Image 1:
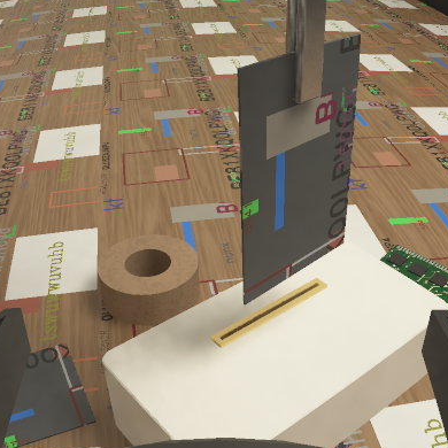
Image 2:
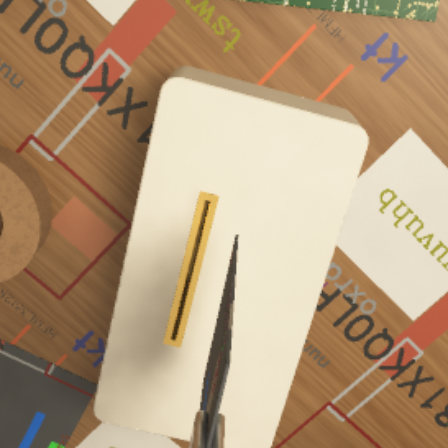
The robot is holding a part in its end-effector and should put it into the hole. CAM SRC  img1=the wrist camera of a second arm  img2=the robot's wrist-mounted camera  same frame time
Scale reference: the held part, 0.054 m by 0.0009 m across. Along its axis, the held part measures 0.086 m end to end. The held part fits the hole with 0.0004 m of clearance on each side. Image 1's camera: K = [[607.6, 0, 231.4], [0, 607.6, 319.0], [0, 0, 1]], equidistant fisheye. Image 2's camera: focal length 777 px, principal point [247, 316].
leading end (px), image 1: [296, 271]
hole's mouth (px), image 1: [272, 309]
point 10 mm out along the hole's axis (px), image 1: [273, 290]
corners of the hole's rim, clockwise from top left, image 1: [221, 336], [315, 283], [318, 285], [223, 338]
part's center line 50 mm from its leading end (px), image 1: [302, 152]
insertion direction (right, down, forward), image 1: [0.00, 0.75, 0.67]
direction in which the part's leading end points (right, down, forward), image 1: [0.03, 0.73, 0.68]
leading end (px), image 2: [220, 310]
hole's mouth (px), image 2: [189, 273]
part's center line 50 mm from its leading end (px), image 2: [212, 386]
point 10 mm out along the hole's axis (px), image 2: [188, 282]
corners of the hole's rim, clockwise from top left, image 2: [205, 202], [209, 203], [175, 338], [171, 337]
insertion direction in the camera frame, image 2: [0.00, -0.39, 0.92]
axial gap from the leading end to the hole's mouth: 27 mm
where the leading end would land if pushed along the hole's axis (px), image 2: [222, 281]
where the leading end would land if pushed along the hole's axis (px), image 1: [292, 324]
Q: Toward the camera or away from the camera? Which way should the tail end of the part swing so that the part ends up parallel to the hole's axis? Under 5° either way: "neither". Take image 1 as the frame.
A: neither
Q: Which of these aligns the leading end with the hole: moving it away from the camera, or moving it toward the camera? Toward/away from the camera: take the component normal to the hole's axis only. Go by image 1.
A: away
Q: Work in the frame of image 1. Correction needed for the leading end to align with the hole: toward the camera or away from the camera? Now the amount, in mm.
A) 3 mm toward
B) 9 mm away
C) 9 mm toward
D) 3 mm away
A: B
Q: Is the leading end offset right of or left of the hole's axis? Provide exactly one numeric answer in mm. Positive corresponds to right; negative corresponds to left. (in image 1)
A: 9
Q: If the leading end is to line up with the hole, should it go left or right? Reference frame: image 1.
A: left
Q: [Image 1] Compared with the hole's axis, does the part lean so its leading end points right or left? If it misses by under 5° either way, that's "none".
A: none
